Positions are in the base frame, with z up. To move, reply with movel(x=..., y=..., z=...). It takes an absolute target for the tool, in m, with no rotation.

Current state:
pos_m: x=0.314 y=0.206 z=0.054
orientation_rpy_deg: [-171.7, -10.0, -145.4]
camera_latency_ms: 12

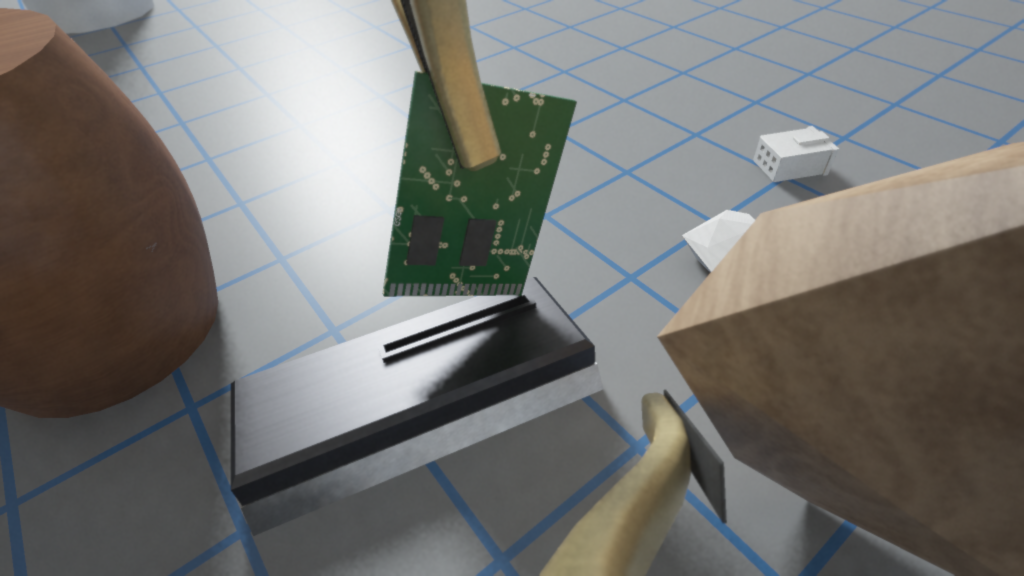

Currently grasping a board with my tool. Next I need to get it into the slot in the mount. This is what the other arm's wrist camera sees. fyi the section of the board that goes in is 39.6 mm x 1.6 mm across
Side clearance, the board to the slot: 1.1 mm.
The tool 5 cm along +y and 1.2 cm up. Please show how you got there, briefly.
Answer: Now at x=0.314 y=0.206 z=0.054
Move by x=0.000 y=0.050 z=0.012
x: 0.314 + 0.000 = 0.314
y: 0.206 + 0.050 = 0.256
z: 0.054 + 0.012 = 0.066
Answer: movel(x=0.314, y=0.256, z=0.066)
